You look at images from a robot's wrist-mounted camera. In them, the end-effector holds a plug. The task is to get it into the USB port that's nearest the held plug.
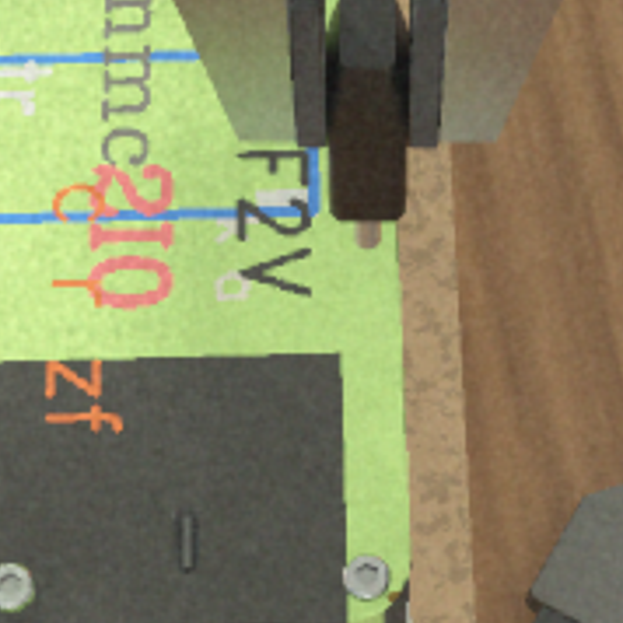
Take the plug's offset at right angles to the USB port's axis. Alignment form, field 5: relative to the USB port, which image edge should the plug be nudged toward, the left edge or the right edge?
Left edge

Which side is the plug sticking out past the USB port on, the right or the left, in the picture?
right

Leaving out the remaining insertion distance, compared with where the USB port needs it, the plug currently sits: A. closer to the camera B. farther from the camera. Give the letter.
B
